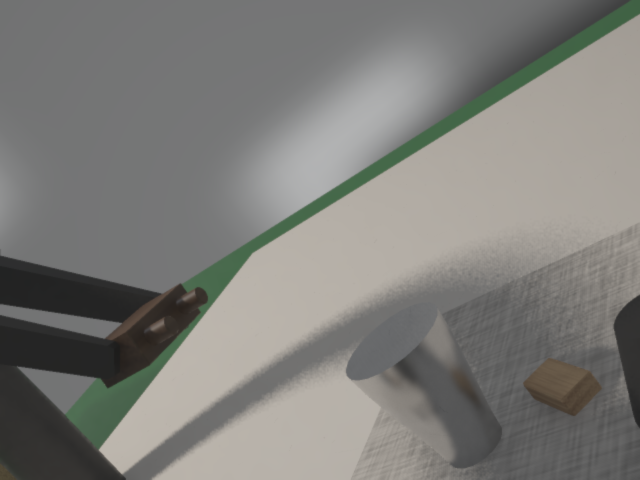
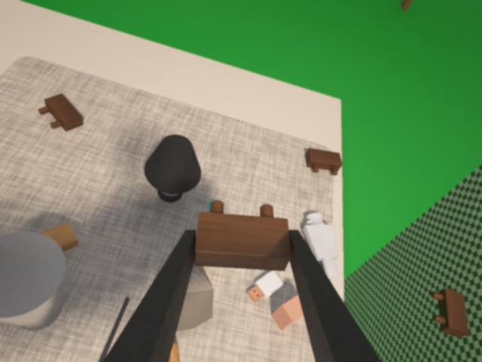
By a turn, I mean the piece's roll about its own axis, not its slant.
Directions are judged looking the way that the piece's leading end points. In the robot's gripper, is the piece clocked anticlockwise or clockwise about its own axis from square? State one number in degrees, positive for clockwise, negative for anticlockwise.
8
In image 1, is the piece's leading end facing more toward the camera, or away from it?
Toward
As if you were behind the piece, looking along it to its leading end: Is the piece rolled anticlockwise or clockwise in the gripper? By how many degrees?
8° clockwise
